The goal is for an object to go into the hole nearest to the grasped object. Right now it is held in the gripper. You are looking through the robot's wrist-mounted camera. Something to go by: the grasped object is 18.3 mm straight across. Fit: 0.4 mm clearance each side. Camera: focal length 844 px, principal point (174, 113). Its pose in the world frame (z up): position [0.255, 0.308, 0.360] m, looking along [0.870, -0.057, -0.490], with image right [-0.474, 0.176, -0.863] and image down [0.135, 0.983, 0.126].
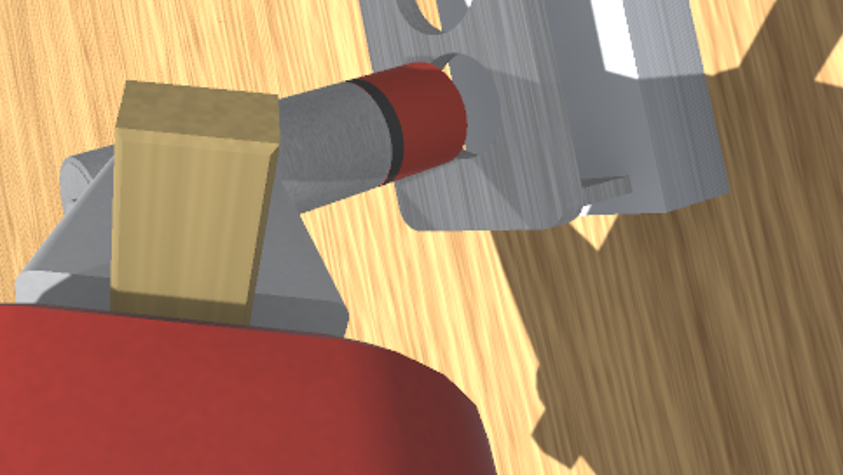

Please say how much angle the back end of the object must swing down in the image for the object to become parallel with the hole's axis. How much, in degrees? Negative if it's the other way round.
-6
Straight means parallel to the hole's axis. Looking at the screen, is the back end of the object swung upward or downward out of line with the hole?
downward
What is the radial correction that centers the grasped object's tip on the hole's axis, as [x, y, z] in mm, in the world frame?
[0.7, -0.3, 0.0]
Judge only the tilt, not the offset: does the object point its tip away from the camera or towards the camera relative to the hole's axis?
Towards
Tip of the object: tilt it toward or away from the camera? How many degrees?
Away, 4°
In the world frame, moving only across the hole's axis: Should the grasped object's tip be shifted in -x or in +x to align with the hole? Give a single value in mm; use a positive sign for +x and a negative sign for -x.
0.7
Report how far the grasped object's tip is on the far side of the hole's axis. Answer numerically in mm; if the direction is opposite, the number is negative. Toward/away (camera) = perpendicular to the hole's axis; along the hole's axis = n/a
-0.7
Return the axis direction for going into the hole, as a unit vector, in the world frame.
[0.00, 0.00, -1.00]
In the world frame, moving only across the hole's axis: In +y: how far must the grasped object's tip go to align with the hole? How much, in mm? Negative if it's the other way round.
-0.3
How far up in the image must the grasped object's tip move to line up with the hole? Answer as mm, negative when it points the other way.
0.3
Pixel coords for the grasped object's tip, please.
(428, 112)
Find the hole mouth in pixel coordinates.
(456, 106)
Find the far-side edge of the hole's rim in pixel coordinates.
(417, 113)
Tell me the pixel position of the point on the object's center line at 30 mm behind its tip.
(286, 156)
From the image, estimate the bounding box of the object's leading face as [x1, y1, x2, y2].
[391, 61, 469, 163]
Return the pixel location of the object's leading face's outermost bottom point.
(442, 163)
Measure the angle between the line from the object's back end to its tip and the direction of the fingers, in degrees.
57 degrees
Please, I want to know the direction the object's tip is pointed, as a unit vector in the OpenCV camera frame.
[0.87, -0.23, 0.43]
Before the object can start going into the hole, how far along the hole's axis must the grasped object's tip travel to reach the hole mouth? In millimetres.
7.8 mm
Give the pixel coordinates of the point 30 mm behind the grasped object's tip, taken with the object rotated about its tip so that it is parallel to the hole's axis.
(290, 137)
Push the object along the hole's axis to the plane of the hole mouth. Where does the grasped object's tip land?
(460, 107)
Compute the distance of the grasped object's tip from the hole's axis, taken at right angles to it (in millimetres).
0.8 mm
